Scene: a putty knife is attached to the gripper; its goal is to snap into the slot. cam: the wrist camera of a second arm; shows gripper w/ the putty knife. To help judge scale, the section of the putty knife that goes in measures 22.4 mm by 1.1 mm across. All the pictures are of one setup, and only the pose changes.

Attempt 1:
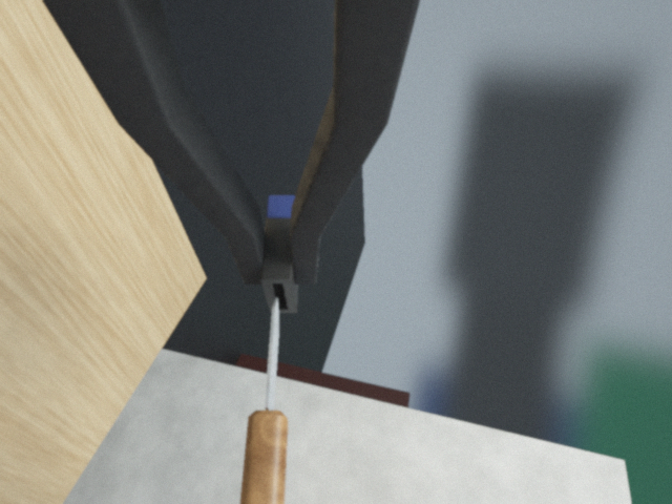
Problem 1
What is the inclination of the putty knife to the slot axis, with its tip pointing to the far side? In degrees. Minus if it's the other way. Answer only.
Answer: 2
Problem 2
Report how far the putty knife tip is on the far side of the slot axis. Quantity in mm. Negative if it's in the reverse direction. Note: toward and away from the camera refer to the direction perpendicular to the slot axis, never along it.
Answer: 2.9
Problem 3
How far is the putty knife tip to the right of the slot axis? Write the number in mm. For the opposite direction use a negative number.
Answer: -1.2
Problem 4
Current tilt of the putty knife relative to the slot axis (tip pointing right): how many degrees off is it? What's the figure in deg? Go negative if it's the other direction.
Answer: 0
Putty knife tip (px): (277, 301)
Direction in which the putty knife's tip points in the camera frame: [0.00, -0.85, 0.52]

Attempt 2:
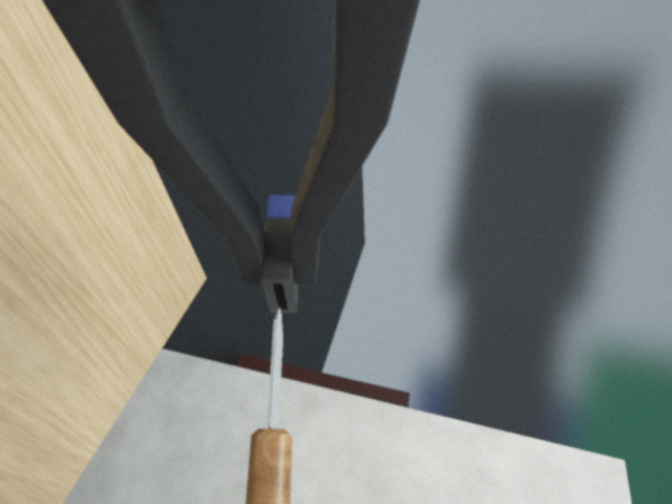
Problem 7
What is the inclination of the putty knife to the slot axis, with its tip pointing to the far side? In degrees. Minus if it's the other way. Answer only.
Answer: 0
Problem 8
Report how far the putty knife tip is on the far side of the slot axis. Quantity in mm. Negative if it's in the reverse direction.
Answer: 0.0
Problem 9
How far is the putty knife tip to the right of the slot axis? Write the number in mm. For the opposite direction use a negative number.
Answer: 0.0
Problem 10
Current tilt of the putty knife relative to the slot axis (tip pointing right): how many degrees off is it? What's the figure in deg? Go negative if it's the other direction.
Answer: 0
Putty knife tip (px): (279, 311)
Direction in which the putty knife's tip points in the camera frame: [0.00, -0.87, 0.49]

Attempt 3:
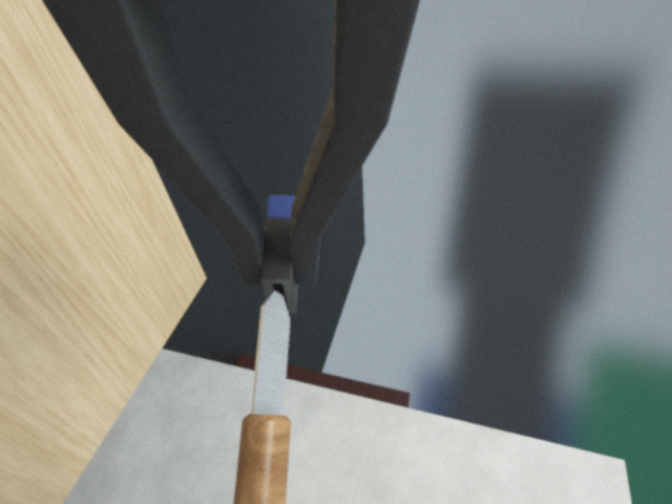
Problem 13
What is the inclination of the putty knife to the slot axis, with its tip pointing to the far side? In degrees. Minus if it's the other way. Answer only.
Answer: -9
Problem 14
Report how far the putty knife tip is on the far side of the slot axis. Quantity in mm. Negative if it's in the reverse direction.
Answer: -5.7
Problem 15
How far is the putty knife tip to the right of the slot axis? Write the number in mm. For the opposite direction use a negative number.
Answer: -1.0
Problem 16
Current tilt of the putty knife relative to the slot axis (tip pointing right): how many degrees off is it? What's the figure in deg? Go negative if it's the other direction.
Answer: 1
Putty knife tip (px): (278, 293)
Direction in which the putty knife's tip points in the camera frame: [0.04, -0.93, 0.35]

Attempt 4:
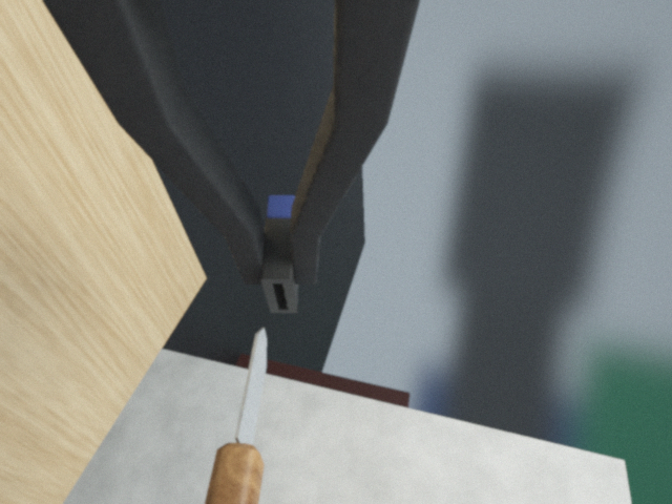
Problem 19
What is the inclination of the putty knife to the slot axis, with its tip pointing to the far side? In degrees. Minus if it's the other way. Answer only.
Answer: 14
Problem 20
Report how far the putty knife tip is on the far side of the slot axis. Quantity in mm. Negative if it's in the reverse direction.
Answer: 1.1
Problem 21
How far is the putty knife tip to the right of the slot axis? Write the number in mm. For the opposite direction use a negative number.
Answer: -5.3
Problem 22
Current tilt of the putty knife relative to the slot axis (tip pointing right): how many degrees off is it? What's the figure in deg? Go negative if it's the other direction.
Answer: 5
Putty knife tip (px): (264, 333)
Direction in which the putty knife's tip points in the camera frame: [0.06, -0.72, 0.69]

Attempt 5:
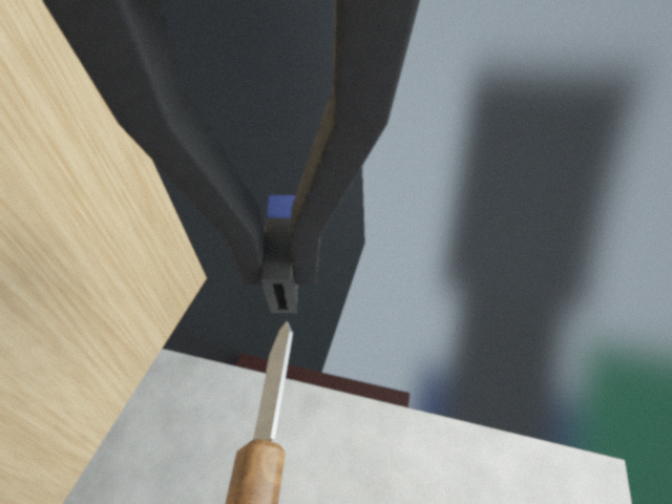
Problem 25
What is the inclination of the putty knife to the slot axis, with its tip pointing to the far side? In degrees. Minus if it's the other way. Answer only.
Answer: 9
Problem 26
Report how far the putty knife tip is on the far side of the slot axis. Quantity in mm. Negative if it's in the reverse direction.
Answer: -0.3
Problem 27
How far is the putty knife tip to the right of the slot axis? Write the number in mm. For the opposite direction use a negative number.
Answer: 2.0
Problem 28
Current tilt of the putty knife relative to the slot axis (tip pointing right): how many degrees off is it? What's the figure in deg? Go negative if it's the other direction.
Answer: 7
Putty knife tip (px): (283, 325)
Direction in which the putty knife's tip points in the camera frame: [0.10, -0.78, 0.62]

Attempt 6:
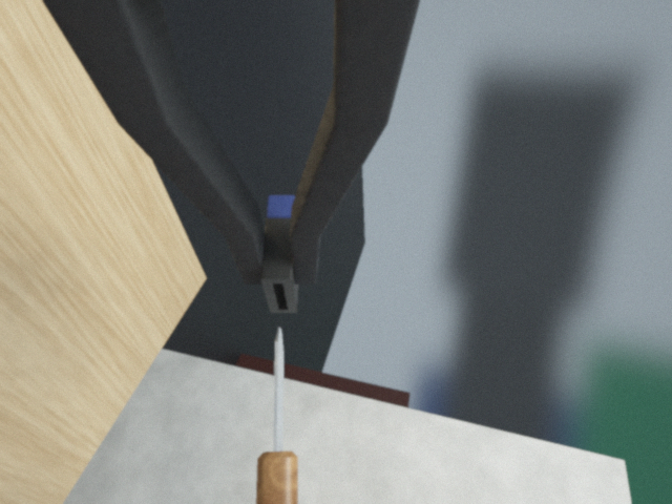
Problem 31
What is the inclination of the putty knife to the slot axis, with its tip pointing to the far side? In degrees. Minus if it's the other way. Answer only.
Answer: -4
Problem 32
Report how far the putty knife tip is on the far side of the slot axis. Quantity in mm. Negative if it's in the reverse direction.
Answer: 3.8
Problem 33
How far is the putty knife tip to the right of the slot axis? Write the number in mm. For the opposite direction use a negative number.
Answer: 0.5
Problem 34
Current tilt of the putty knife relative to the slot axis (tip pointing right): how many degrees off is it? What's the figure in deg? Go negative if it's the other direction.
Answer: -2
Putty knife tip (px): (279, 328)
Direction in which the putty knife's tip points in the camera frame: [-0.03, -0.91, 0.42]

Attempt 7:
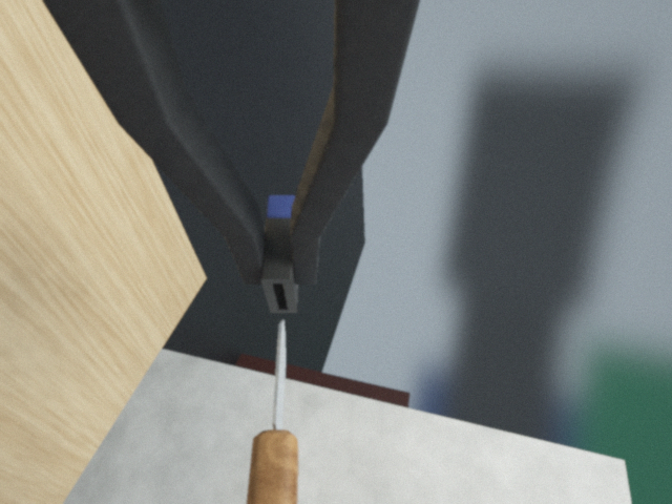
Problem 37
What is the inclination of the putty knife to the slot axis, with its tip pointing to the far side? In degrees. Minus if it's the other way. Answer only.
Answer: 18
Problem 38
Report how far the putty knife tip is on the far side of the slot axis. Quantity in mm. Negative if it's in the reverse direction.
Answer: -2.0
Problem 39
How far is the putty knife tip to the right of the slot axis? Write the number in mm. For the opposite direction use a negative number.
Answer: 1.8
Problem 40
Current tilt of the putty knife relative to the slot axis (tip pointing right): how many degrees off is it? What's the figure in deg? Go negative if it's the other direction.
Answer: 0
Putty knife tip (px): (283, 325)
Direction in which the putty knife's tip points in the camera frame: [-0.03, -0.68, 0.73]

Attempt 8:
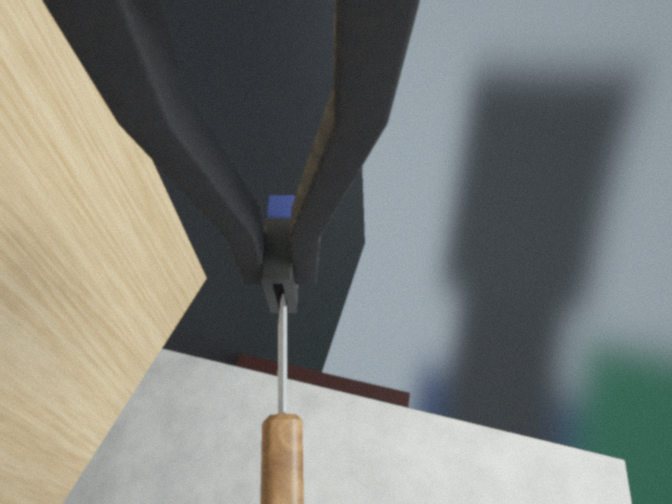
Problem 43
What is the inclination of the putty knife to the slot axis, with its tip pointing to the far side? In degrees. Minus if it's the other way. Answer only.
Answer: -2
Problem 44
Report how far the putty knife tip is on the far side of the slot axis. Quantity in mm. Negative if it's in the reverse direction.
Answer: -3.1
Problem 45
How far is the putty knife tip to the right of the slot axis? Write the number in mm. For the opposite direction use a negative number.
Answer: 0.7
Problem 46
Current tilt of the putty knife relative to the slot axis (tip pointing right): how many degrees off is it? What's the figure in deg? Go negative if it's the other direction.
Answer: -3
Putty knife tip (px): (282, 297)
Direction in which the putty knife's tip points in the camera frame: [-0.04, -0.90, 0.44]
